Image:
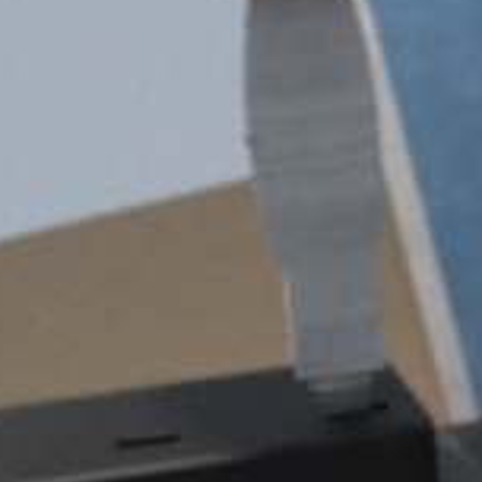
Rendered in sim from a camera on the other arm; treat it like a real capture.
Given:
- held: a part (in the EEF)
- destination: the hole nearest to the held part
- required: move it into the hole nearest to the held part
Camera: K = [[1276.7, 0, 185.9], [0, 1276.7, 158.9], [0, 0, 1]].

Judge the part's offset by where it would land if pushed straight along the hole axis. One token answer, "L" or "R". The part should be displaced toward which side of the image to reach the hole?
R
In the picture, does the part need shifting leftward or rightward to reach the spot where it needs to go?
It needs shifting rightward.
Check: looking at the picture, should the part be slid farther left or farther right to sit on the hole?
Farther right
